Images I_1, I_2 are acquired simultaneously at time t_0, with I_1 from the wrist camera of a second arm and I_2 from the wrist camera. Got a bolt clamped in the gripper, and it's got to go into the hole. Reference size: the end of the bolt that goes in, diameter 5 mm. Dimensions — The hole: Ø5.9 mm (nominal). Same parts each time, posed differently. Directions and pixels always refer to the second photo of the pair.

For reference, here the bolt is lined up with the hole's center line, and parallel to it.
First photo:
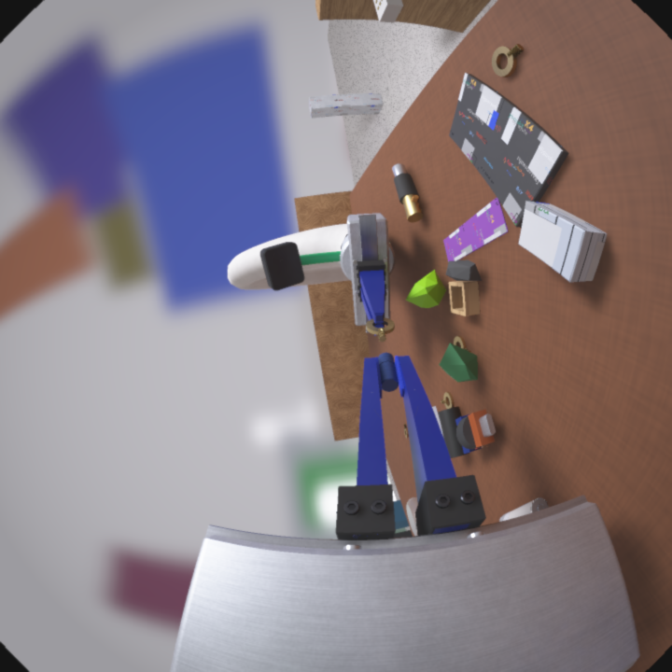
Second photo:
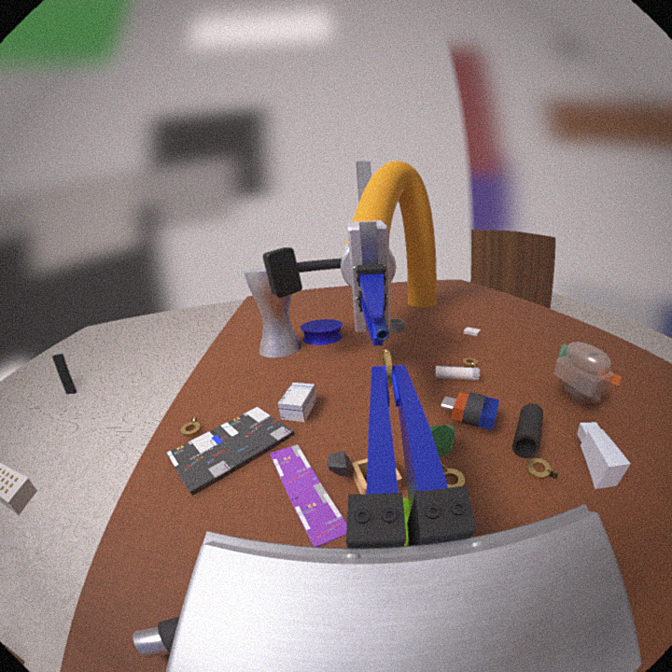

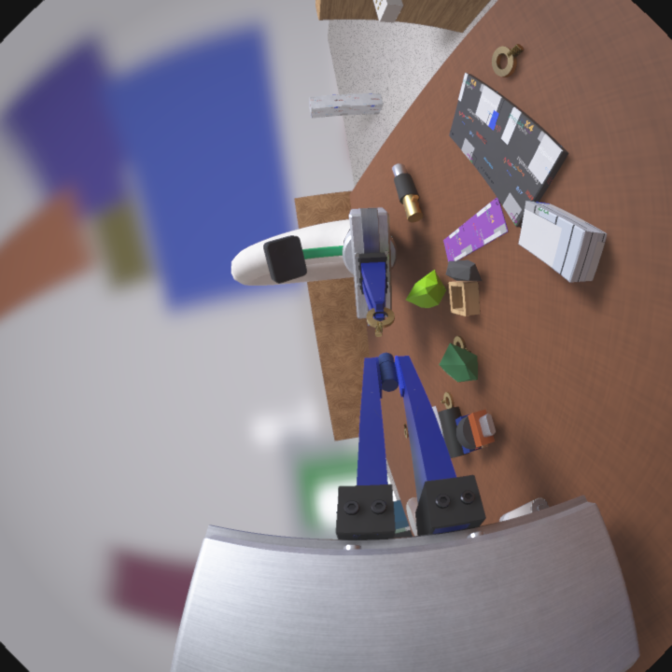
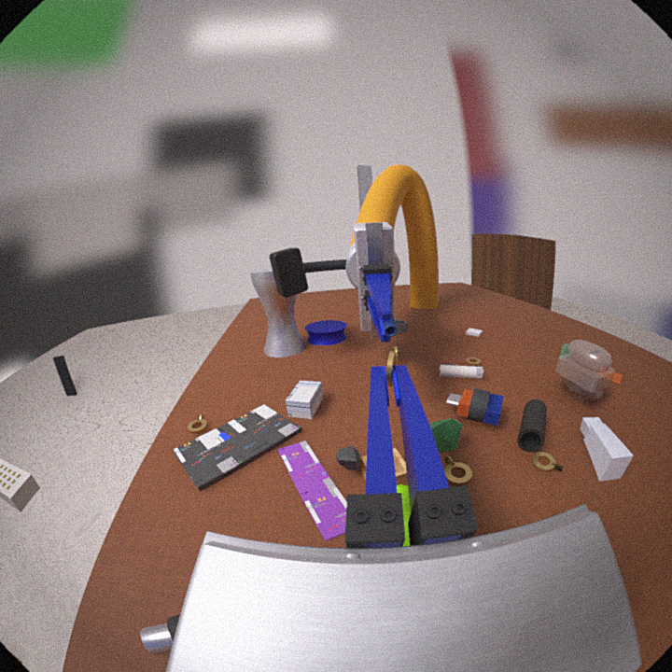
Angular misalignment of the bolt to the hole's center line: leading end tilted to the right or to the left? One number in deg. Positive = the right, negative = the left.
+16

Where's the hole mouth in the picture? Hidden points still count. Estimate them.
[390, 331]

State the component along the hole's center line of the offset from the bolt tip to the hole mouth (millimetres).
28 mm
